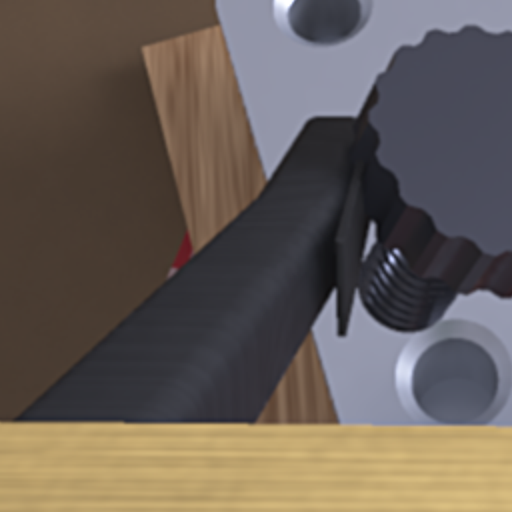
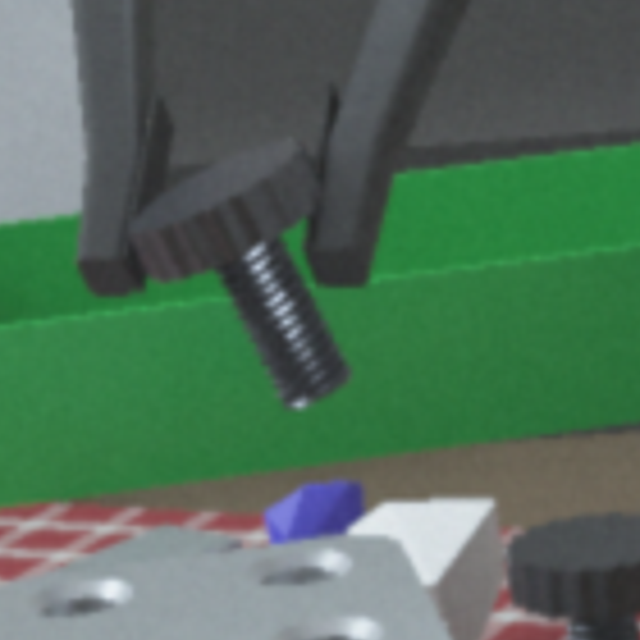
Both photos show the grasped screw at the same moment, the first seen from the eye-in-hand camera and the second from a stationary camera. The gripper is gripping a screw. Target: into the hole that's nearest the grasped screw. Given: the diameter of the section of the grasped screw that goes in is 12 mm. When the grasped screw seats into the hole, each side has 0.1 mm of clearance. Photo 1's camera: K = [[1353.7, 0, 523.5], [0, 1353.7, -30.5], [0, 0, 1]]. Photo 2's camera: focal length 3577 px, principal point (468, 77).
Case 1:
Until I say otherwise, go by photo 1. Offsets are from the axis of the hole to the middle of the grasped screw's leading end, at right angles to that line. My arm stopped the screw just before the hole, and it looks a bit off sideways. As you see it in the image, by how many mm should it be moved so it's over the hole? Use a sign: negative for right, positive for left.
-6 mm

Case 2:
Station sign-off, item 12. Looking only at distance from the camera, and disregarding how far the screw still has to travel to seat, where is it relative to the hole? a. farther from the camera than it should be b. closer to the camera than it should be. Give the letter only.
a

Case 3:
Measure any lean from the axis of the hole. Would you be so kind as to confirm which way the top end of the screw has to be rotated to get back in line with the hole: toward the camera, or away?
Toward

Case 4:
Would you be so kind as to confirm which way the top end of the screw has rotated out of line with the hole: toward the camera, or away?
Away

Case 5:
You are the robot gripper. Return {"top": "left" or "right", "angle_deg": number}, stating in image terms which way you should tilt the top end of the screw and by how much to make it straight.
{"top": "left", "angle_deg": 20}
